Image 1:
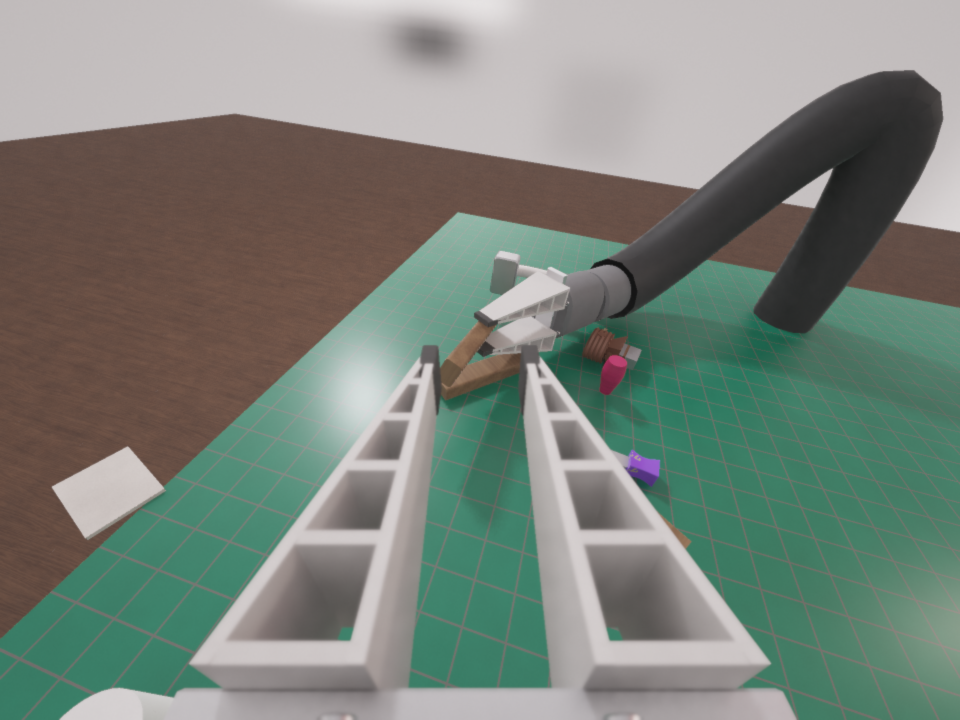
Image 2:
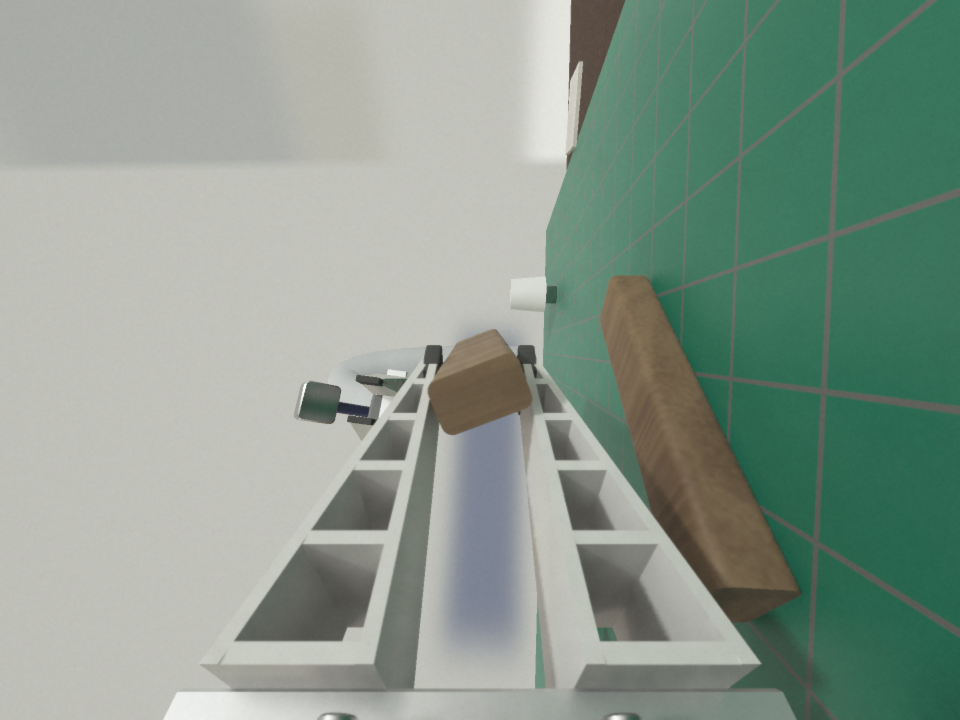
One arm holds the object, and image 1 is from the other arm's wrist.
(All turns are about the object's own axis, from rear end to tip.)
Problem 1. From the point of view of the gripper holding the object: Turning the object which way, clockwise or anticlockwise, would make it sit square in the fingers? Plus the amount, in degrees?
21 deg clockwise

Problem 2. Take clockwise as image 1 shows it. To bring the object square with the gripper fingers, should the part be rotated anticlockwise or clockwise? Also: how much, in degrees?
21 deg anticlockwise

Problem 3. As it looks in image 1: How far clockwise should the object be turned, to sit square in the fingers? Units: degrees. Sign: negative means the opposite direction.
-21
